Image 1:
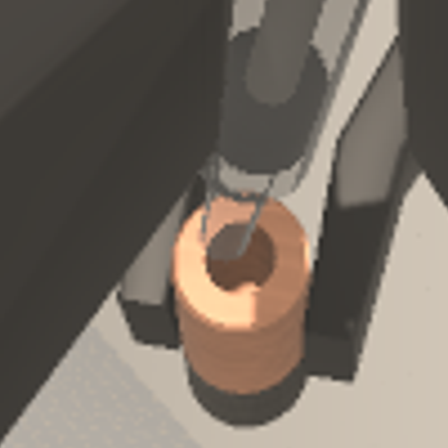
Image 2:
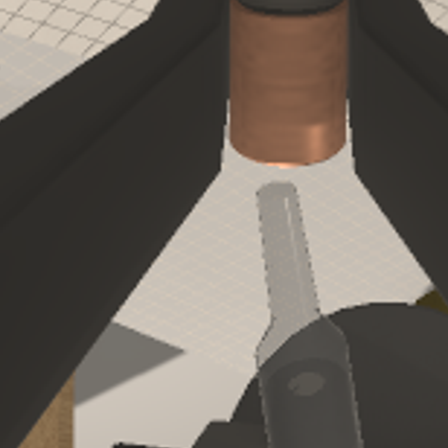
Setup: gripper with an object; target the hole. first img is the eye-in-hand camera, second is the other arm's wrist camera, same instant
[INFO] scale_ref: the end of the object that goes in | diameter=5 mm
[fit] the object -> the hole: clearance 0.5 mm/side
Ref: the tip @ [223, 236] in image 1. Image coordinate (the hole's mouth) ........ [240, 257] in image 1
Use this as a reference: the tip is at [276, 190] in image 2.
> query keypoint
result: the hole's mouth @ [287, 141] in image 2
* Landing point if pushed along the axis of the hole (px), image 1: [226, 263]
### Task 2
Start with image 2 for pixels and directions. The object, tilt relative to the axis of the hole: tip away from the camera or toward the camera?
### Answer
Away
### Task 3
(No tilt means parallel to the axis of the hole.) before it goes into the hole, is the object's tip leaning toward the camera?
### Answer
no
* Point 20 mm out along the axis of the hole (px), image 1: [232, 147]
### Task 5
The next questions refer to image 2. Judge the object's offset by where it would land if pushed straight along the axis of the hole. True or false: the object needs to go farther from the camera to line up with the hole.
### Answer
False
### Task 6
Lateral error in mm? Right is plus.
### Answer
-1.1 mm
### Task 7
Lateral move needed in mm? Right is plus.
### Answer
1.1 mm
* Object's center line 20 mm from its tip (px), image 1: [259, 120]
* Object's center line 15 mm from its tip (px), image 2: [298, 334]
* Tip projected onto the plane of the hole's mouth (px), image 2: [276, 138]
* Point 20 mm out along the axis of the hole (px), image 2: [285, 334]
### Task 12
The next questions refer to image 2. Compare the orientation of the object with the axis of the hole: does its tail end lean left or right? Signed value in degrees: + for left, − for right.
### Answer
-9
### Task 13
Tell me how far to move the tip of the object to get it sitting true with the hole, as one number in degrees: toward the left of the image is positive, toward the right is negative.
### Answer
-9°
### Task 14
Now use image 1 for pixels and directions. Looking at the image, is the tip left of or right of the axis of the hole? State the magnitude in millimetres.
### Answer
Left, 1.2 mm
